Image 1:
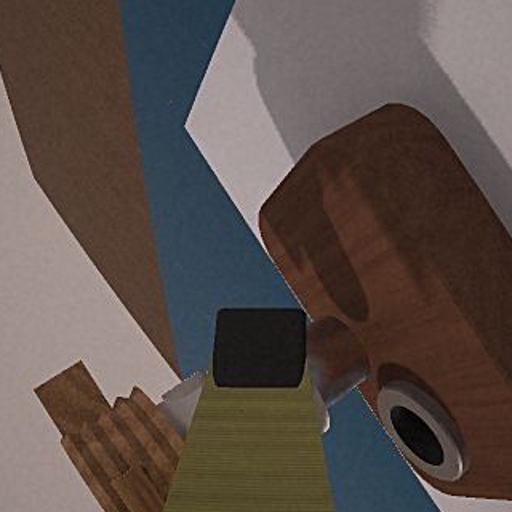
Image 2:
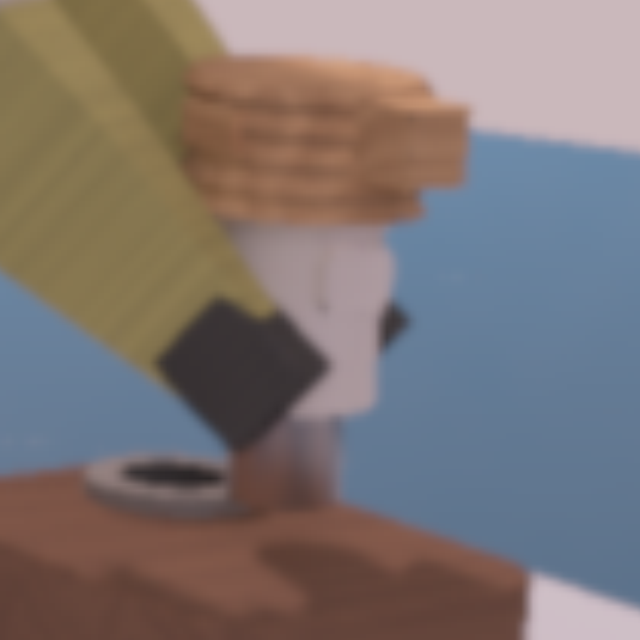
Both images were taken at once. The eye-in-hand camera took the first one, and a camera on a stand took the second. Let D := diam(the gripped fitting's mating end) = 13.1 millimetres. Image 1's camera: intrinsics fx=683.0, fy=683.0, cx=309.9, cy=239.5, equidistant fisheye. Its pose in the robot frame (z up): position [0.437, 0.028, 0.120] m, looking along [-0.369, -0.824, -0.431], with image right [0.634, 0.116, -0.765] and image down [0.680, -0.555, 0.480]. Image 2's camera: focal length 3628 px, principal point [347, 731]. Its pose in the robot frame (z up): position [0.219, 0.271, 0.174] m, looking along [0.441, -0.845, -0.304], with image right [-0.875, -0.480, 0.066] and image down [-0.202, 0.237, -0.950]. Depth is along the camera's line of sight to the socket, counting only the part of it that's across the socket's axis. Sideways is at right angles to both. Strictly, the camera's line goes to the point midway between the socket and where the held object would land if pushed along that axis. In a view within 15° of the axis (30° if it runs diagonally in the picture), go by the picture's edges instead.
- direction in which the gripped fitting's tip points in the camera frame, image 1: [0.77, -0.48, 0.43]
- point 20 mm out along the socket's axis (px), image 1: [330, 506]
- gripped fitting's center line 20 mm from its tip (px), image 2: [293, 323]
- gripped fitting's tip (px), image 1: [345, 346]
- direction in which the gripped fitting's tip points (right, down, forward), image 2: [-0.07, 0.95, 0.30]
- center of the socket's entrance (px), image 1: [416, 436]
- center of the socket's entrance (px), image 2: [174, 475]
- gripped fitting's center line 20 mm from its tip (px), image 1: [251, 413]
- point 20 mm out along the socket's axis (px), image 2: [183, 306]

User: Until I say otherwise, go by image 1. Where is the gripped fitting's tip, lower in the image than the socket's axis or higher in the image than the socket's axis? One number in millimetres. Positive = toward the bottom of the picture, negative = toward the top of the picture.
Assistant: -20

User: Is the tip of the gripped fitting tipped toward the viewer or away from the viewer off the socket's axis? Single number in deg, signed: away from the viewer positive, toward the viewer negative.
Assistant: 0
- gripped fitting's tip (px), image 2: [282, 498]
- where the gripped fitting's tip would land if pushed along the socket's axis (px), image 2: [281, 516]
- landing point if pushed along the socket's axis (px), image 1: [354, 339]
